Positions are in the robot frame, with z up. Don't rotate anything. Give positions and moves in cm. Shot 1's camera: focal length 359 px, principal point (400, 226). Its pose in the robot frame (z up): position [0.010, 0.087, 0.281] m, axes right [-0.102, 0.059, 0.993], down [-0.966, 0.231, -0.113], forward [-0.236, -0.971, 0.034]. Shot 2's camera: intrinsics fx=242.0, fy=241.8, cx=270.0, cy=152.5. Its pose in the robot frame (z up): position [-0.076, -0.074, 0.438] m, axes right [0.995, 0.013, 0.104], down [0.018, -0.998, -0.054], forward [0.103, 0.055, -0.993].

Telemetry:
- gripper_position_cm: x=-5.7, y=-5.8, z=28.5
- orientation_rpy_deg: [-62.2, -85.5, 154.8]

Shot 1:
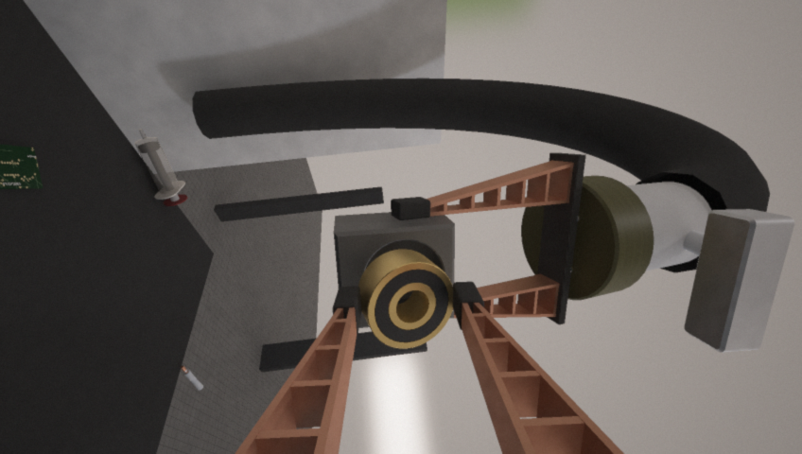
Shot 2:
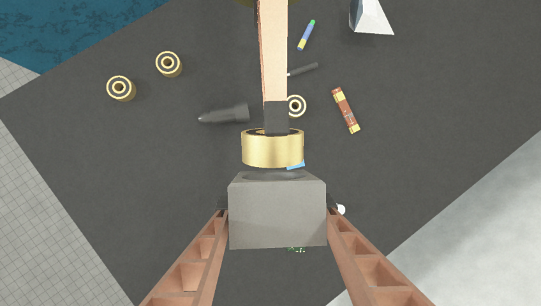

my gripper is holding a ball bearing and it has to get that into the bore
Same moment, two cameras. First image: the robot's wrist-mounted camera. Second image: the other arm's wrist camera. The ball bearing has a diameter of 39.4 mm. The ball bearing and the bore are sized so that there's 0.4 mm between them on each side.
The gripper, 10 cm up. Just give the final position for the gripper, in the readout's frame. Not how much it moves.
x=-5.7, y=-5.8, z=38.5
